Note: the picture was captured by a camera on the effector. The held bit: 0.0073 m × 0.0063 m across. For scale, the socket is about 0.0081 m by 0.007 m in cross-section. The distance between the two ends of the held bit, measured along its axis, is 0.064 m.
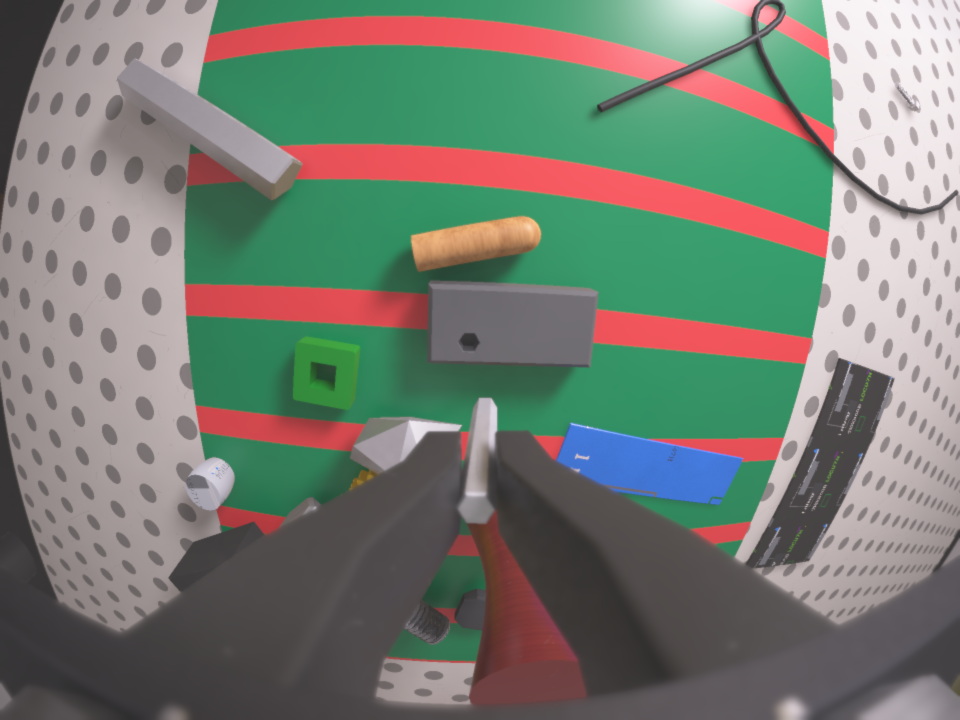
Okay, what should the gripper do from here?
Tilt the held bit's back end 4° right and 7° away from the camera, pivoting on its tip. Twist it 3° clockwise, as seen from its back end. Shift the held bit 2.3 mm left and 12.8 mm toward the camera. Then push it straight in.
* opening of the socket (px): (468, 342)
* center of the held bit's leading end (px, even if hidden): (485, 407)
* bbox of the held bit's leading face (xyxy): [475, 398, 494, 415]
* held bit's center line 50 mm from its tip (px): (479, 476)
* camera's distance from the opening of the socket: 16.2 cm
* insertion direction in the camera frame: [-0.05, -0.29, 0.96]
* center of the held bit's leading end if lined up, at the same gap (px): (472, 370)
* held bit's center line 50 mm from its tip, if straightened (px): (500, 500)
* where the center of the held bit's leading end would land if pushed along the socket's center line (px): (479, 373)
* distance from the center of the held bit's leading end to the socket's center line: 13.0 mm
